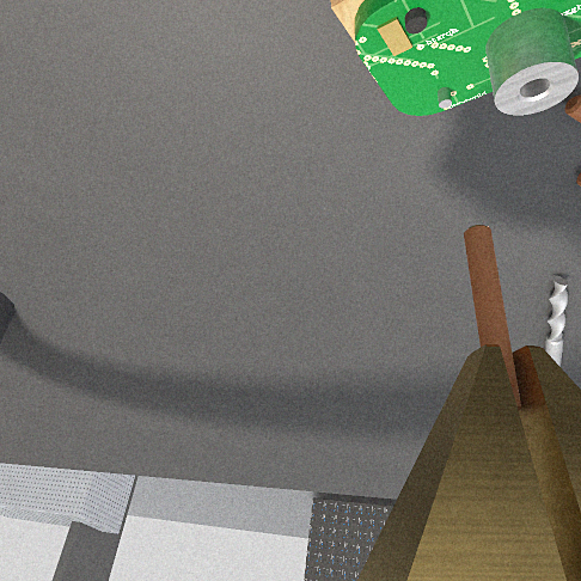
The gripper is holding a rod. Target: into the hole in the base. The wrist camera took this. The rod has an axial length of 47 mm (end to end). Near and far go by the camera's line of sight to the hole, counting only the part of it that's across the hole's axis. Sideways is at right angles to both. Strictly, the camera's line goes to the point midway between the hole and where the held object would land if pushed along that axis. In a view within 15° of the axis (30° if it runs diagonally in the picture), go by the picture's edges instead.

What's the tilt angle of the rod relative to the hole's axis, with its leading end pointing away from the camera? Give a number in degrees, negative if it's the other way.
0

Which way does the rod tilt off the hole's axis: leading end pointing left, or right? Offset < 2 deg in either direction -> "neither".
neither

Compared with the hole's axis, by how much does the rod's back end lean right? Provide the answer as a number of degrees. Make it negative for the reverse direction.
1

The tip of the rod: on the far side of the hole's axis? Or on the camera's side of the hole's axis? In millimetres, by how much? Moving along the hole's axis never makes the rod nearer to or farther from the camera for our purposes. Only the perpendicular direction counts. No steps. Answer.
Far side, 6.7 mm

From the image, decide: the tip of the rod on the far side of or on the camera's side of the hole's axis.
Far side

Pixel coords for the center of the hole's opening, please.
(535, 90)

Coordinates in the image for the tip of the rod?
(476, 228)

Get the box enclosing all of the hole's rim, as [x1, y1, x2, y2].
[520, 80, 550, 99]

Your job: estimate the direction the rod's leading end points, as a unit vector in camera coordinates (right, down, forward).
[0.02, -0.94, 0.35]

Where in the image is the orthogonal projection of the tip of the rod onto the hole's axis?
(557, 199)

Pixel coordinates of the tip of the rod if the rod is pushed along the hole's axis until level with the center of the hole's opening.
(462, 128)

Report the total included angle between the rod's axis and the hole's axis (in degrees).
1 deg
